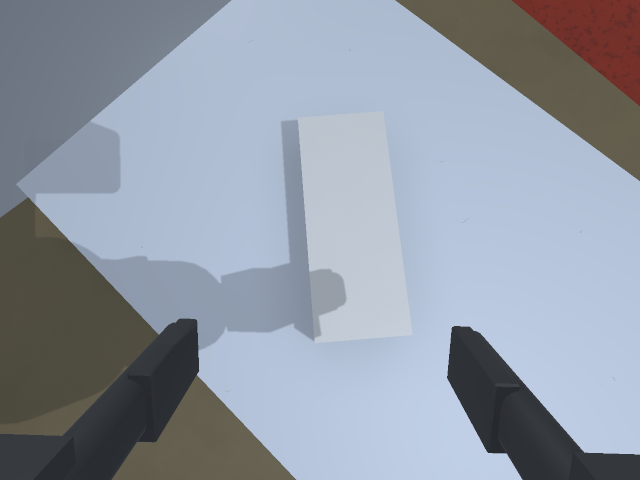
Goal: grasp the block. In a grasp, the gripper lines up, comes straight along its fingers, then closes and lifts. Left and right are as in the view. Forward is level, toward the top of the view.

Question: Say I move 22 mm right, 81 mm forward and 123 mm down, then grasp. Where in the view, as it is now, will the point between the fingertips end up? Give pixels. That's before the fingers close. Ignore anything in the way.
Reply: [355, 220]

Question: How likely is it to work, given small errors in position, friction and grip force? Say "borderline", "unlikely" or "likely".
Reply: likely

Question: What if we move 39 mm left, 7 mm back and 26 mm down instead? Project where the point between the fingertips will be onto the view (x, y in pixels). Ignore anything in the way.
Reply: [223, 366]

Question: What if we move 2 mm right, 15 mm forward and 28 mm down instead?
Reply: [328, 310]

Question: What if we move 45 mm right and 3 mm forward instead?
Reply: [456, 339]

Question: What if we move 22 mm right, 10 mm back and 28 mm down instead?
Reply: [378, 374]

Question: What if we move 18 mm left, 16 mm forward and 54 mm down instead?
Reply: [285, 311]

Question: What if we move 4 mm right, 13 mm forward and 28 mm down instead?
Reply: [334, 314]

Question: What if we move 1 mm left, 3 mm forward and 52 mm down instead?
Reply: [322, 338]

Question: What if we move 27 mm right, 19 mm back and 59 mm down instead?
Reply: [381, 387]
